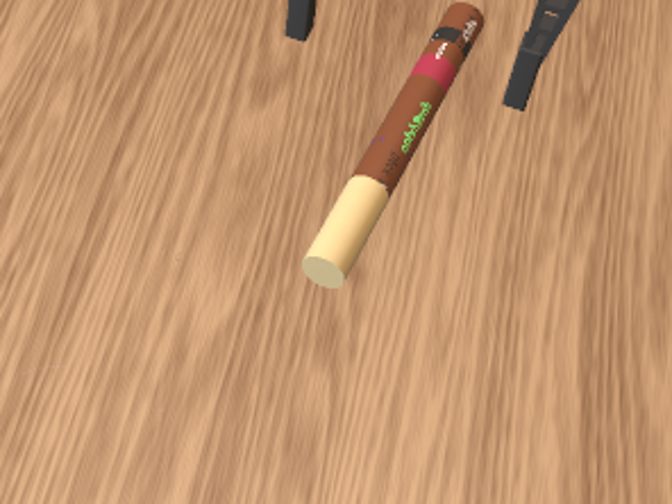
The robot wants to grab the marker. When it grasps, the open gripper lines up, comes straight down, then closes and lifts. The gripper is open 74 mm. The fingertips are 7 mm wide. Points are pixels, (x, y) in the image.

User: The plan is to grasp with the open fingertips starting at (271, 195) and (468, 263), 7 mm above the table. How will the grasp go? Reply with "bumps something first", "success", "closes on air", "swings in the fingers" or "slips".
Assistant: success
